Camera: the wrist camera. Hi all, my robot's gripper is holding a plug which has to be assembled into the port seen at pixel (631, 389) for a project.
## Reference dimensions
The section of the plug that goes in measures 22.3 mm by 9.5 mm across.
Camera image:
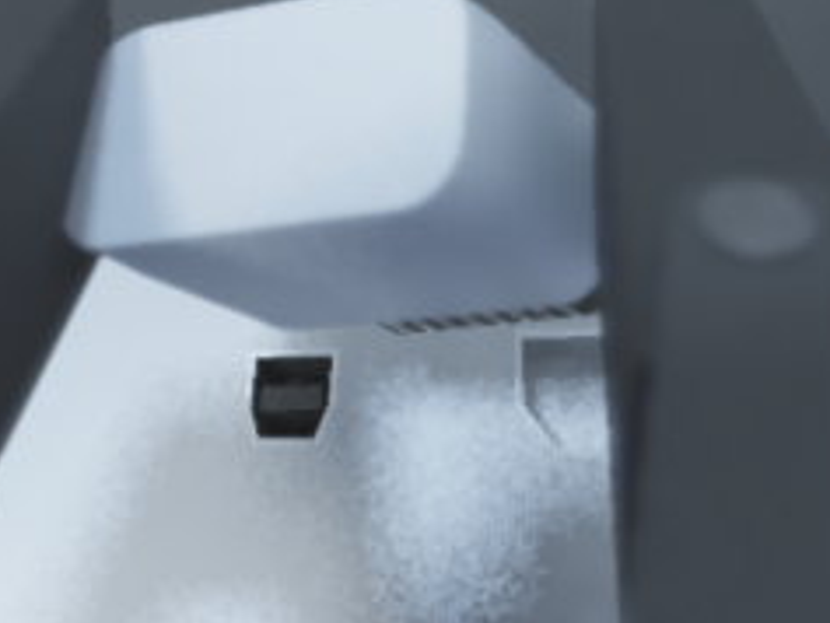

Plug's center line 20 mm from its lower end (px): (368,176)
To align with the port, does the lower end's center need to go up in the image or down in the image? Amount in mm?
1 mm down
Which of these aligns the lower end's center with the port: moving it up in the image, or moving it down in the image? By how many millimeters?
1 mm down
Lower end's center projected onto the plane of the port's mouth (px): (509,380)
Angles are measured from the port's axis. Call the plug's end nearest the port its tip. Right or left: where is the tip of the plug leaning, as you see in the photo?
right
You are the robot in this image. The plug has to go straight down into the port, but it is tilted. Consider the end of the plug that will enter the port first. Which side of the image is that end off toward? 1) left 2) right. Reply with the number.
2
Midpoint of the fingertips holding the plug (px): (355,92)
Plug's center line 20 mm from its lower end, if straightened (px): (488,170)
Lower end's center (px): (497,255)
